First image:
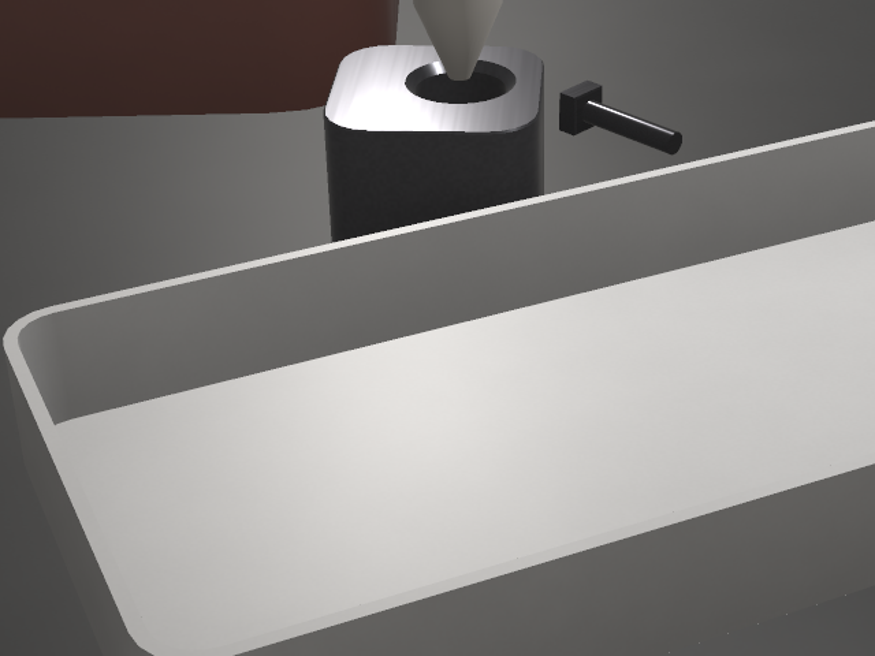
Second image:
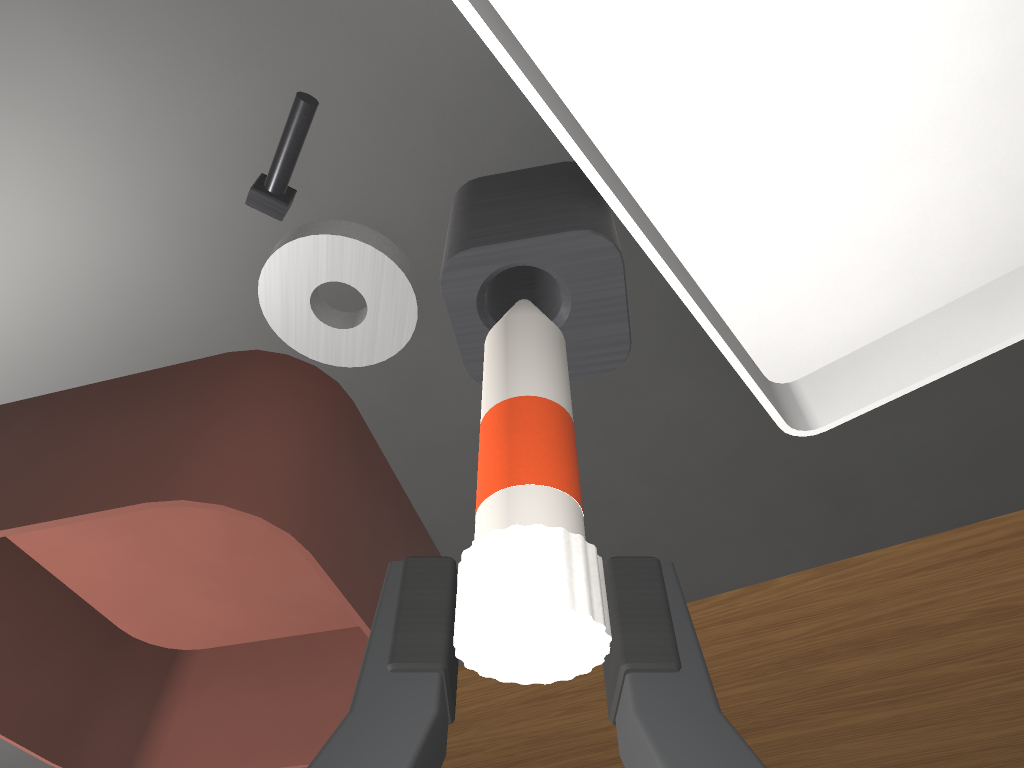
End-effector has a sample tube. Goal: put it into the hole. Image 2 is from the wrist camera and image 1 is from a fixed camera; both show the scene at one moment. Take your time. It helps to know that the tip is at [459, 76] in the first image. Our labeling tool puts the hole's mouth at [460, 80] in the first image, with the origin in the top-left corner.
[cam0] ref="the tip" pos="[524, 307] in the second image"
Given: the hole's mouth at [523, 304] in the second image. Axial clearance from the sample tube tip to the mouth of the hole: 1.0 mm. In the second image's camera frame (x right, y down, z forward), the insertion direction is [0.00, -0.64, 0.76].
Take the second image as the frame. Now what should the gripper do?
It's lined up and straight, so push it straight in.
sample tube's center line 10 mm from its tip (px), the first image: [458, 31]
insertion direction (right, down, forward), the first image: [0.03, 0.85, 0.52]
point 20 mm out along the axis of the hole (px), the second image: [524, 354]
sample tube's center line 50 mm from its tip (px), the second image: [527, 457]
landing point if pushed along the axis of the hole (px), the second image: [523, 304]
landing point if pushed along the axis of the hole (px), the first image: [459, 80]
